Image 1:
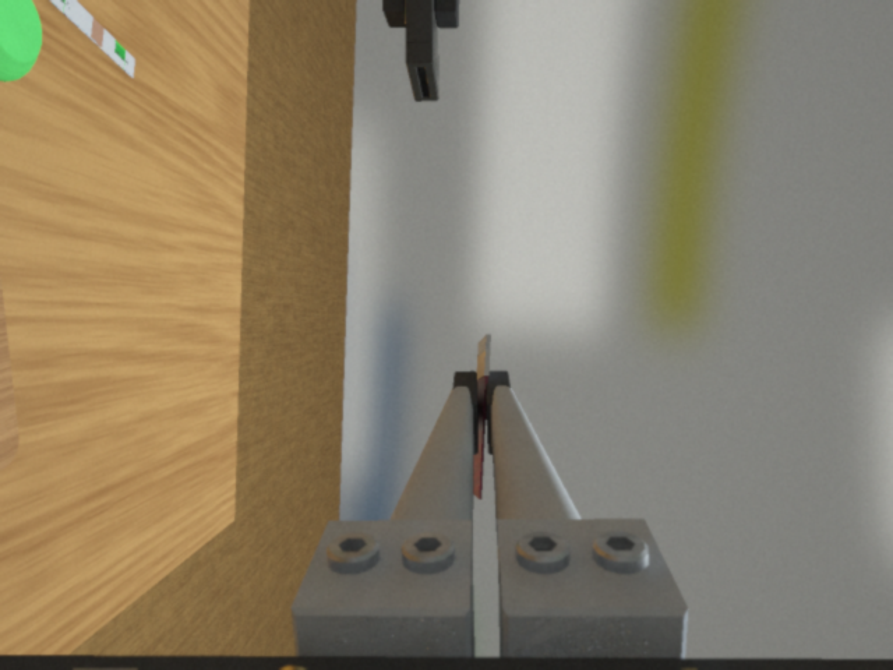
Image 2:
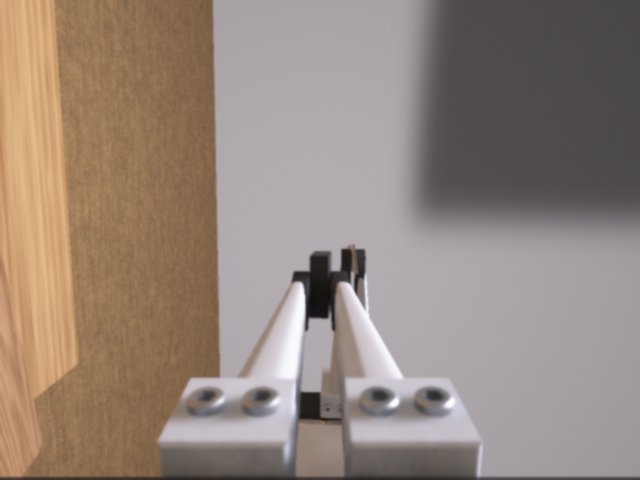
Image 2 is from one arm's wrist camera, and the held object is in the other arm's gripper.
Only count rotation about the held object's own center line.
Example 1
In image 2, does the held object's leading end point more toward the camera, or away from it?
Toward
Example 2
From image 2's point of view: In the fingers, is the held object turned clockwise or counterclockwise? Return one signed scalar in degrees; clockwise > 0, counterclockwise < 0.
-7
